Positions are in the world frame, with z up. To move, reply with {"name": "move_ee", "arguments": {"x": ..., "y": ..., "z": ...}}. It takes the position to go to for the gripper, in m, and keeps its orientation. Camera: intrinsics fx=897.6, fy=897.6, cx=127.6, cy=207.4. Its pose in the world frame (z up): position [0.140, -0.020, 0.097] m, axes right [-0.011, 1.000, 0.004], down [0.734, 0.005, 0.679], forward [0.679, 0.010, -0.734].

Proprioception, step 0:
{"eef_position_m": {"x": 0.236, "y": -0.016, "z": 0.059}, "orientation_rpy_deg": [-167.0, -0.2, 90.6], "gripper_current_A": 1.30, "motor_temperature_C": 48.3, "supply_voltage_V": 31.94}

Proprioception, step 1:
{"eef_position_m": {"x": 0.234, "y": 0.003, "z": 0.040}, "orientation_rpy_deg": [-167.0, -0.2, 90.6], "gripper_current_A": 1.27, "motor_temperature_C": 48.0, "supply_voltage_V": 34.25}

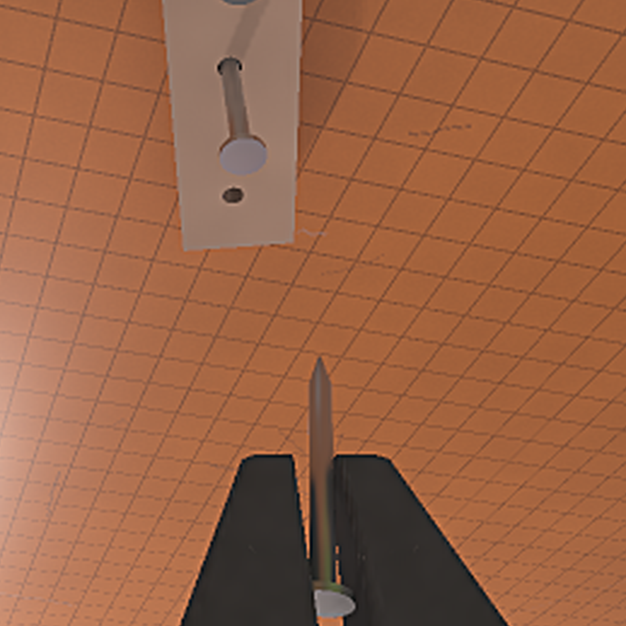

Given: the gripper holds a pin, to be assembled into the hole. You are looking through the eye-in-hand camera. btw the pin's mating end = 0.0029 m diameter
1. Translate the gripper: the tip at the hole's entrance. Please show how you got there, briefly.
Now at {"x": 0.234, "y": 0.003, "z": 0.040}
Move by {"x": 0.009, "y": -0.007, "z": -0.042}
x: 0.234 + 0.009 = 0.243
y: 0.003 - 0.007 = -0.004
z: 0.040 - 0.042 = -0.002
Answer: {"name": "move_ee", "arguments": {"x": 0.243, "y": -0.004, "z": -0.002}}
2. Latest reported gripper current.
1.27 A
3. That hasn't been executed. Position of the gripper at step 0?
{"x": 0.236, "y": -0.016, "z": 0.059}
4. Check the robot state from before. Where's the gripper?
{"x": 0.234, "y": 0.003, "z": 0.040}
